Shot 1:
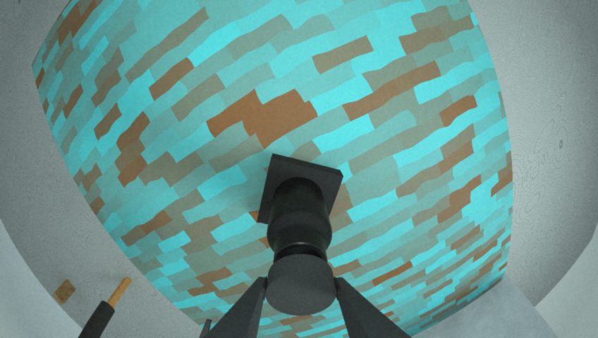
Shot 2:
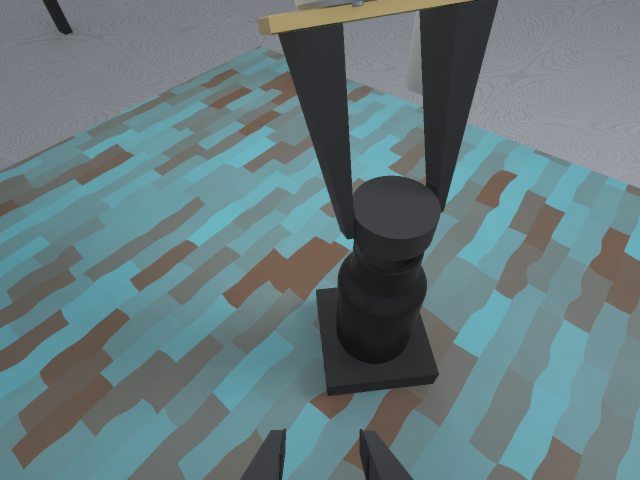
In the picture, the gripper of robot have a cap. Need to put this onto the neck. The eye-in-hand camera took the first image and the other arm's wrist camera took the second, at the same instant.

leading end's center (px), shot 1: (300, 277)
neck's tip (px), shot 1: (300, 263)
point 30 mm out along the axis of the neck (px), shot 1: (301, 293)
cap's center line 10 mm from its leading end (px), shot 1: (300, 287)
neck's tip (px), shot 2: (388, 245)
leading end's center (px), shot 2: (390, 227)
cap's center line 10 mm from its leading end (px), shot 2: (393, 215)
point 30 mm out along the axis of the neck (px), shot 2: (395, 210)
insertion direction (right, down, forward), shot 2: [0.02, 0.64, 0.77]
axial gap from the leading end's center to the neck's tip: 16 mm
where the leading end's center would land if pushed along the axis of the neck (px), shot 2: (387, 245)
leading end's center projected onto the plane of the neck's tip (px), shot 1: (299, 263)

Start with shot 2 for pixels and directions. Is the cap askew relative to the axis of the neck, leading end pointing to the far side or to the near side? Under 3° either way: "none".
none

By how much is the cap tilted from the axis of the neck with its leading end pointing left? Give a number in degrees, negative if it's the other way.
0
